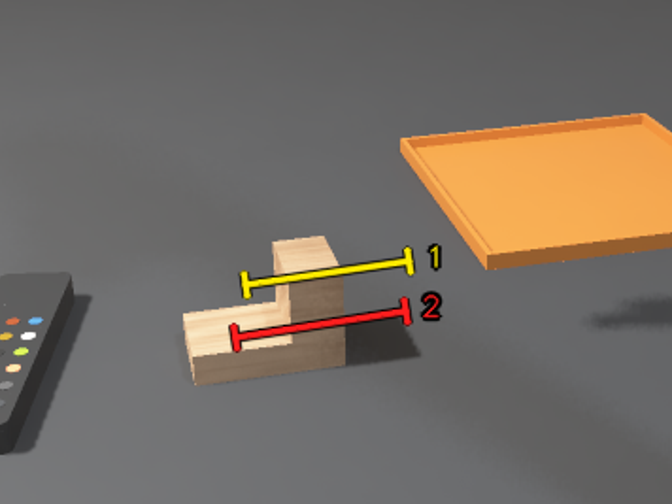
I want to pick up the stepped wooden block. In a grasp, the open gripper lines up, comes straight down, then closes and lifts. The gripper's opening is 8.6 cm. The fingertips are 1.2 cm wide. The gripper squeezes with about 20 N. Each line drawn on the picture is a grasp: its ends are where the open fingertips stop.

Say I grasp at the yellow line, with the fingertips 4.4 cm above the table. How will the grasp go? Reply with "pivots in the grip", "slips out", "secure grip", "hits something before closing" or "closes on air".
secure grip
